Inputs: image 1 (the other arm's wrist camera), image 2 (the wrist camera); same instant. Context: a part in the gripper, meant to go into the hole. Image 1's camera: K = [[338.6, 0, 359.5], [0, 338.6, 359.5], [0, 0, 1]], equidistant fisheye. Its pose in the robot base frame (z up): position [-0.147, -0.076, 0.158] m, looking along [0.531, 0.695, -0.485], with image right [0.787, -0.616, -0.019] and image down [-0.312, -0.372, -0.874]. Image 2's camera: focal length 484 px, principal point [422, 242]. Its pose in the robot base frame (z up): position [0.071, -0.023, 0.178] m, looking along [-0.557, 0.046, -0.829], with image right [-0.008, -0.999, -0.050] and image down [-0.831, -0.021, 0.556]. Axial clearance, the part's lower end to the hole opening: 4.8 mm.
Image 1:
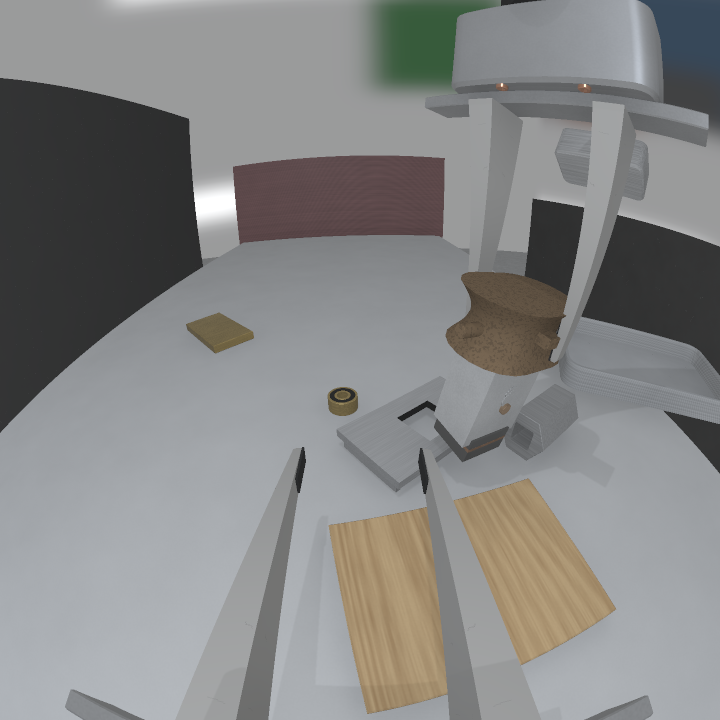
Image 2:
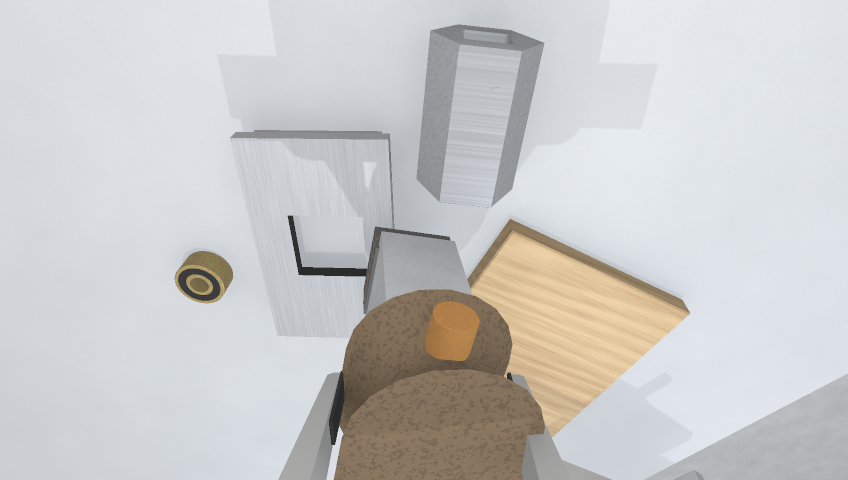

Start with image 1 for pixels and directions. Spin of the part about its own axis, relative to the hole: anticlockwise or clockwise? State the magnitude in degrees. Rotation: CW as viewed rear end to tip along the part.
Clockwise, 13°
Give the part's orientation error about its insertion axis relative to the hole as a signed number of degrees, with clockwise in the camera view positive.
13°
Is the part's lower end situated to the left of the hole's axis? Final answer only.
No
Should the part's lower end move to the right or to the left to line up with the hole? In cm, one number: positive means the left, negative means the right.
2.19
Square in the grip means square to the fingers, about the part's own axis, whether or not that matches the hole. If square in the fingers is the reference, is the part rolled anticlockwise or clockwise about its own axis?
Clockwise
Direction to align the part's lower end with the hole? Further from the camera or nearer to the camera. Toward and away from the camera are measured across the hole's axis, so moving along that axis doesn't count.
Further
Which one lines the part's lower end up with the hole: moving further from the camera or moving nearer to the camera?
Further
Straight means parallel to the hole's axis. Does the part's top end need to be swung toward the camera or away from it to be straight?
The top end needs to be swung away from the camera.
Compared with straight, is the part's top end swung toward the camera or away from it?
The top end is swung toward the camera.
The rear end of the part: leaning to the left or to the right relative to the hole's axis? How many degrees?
Right, 9°
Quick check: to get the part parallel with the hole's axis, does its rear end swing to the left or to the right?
Left
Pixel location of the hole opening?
[428, 419]
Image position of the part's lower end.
[465, 438]
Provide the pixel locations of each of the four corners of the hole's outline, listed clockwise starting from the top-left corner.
[396, 417], [427, 400], [460, 420], [430, 440]
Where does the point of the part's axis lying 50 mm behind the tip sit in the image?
[500, 358]
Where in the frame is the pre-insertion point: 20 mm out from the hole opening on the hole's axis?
[432, 390]
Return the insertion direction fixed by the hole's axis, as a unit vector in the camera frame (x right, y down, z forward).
[0.02, 0.87, 0.48]
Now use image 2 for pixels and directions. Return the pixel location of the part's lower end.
[405, 261]
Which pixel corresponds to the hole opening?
[329, 247]
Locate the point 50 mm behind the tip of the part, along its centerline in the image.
[419, 363]
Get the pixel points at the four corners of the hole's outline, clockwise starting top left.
[287, 215], [362, 216], [367, 276], [298, 275]
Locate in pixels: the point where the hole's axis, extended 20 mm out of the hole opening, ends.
[316, 282]
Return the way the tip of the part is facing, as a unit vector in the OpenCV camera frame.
[-0.10, -0.50, 0.86]
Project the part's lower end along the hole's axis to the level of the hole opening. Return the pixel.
[406, 253]
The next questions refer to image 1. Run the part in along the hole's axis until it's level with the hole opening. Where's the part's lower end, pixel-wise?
[464, 445]
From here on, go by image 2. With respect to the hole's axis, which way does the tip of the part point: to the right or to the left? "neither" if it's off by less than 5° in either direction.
Left
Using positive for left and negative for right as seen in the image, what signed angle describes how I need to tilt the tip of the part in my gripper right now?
-8°
